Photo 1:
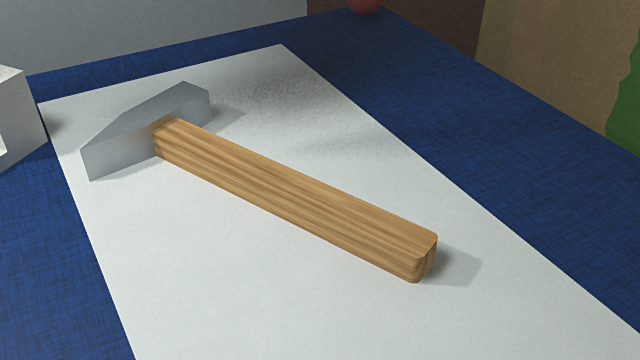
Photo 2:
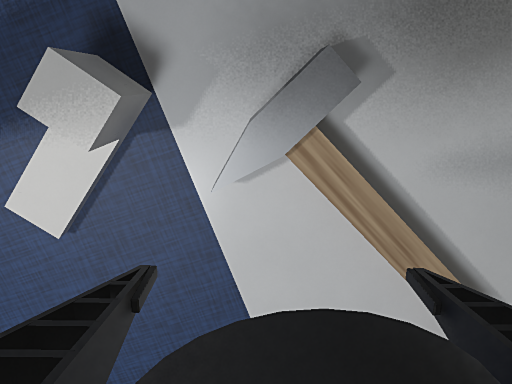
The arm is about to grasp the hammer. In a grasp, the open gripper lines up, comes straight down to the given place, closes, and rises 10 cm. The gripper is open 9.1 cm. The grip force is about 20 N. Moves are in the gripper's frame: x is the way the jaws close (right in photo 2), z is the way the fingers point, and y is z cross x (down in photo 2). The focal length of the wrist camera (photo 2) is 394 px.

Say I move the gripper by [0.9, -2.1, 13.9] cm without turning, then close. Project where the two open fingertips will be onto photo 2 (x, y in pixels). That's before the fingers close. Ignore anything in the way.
[217, 150] and [348, 152]

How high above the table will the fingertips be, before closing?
1.8 cm

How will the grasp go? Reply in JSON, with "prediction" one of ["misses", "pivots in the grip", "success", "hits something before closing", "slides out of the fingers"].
{"prediction": "slides out of the fingers"}

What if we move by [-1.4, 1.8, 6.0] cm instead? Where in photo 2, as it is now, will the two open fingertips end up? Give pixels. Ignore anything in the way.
[160, 250] and [333, 251]

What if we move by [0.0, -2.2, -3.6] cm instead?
[119, 258] and [464, 262]

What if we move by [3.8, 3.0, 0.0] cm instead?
[259, 342] and [494, 344]
